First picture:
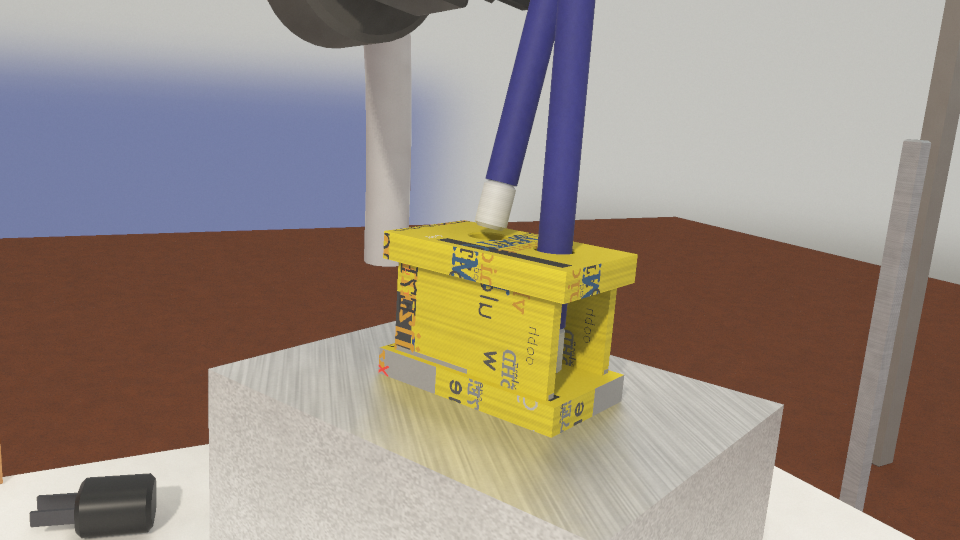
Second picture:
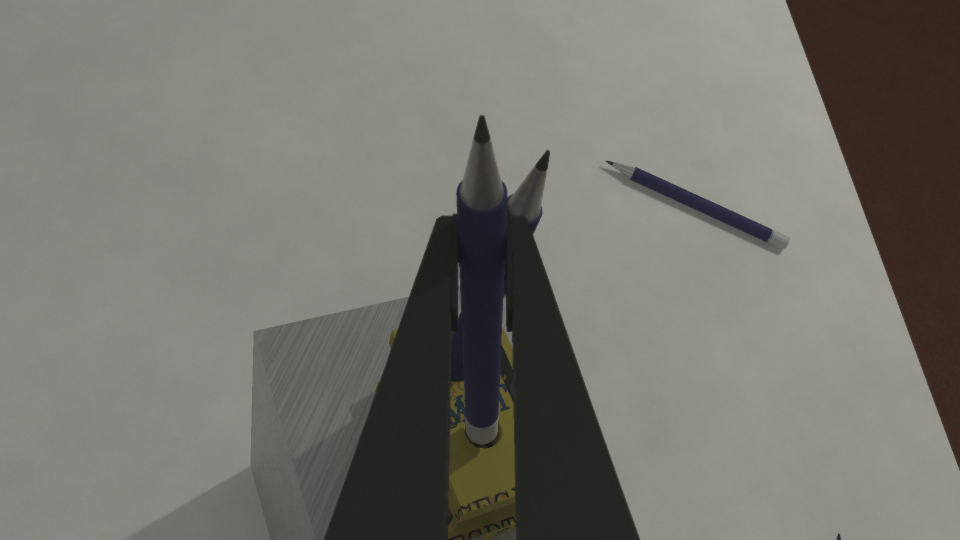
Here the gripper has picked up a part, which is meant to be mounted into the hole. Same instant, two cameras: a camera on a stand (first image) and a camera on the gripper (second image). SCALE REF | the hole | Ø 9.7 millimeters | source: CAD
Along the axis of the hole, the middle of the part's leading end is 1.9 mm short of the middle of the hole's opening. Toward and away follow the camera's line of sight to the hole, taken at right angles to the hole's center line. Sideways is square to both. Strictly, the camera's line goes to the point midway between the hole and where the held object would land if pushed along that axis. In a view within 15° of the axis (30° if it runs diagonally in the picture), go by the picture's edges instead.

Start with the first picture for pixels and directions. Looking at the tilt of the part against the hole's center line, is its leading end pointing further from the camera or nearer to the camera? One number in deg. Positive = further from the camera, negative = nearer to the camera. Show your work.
If it were straight, the part would be seen about 80° from end-on
It's seen about 89° from end-on
Its top leans 89 - 80 = 9° further from the camera, so its leading end points nearer to the camera
Final answer: -9

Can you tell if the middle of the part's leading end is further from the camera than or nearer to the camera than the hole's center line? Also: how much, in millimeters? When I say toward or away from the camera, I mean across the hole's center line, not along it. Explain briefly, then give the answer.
The first picture: leading end at (489, 228), hole at (488, 236)
The second picture: leading end at (481, 430), hole at (483, 430)
Let g be the gap along the axis, d the offset away from the first picture's camera, and s the offset to the right in the first picture
s ≈ 0.2 mm
In the first picture it looks 2.0 mm out along the axis: 0.98 g + 0.18 d = 2.0
In the second picture it looks -0.2 mm out along the axis: 0.46 g - 0.89 d + 0.05 s = -0.2
Solving: g = 1.8 mm, d = 1.2 mm
Final answer: 1.2 mm further

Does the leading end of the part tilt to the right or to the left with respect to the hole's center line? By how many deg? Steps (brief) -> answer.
Leading end at (489, 228)
50 mm back along its center line: (539, 33)
If it were straight, that would be at (503, 23)
The difference has a component of 36.5 px to the right
At about 4.09 px/mm, that's 36.5 / 4.09 = 8.9 mm
Its top leans asin(8.9 / 50) = 10° that way, so its leading end points to the left
Final answer: 10 deg left

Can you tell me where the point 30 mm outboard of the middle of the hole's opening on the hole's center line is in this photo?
(496, 115)

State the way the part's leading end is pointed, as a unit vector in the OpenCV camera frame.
[-0.25, 0.97, 0.07]

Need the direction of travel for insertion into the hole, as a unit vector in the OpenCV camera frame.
[-0.07, 0.97, 0.22]

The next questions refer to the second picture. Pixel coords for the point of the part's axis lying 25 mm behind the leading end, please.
(481, 390)

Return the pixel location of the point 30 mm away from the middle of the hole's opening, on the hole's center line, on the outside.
(512, 378)

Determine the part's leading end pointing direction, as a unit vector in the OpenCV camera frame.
[0.00, 0.54, 0.84]

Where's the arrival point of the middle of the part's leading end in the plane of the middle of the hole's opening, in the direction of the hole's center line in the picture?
(480, 433)

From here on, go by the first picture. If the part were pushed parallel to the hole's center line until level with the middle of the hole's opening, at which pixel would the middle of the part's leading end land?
(489, 235)
